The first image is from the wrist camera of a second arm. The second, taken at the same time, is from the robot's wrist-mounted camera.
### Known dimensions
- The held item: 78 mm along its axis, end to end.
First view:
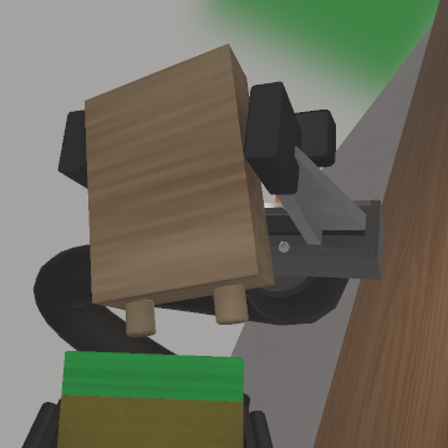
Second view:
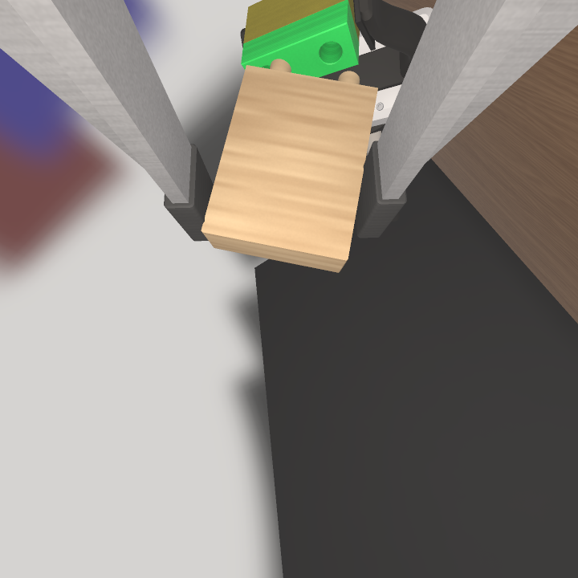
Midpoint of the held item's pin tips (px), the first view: (185, 329)
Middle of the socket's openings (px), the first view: (155, 354)
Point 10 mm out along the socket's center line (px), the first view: (157, 318)
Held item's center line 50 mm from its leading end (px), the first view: (171, 166)
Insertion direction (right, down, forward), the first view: [-0.04, 0.98, -0.20]
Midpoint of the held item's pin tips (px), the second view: (315, 73)
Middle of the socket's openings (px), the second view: (298, 64)
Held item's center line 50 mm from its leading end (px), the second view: (290, 184)
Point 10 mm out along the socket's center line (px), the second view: (296, 85)
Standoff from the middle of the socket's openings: 7 mm
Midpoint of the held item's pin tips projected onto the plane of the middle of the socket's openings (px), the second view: (316, 58)
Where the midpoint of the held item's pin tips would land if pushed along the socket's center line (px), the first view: (184, 355)

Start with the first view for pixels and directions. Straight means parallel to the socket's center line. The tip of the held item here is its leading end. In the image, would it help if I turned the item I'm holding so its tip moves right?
No

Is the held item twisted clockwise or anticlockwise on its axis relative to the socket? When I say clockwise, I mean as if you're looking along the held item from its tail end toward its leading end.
Clockwise

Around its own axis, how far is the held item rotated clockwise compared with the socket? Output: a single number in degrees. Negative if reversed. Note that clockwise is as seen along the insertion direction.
+25

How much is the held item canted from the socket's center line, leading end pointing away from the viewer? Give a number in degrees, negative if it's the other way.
-3

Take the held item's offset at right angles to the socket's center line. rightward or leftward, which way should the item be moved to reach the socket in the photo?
leftward

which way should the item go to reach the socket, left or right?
left

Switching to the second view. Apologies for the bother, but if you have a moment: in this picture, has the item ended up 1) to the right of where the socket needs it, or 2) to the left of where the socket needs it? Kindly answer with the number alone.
1

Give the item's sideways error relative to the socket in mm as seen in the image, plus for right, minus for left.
+7 mm
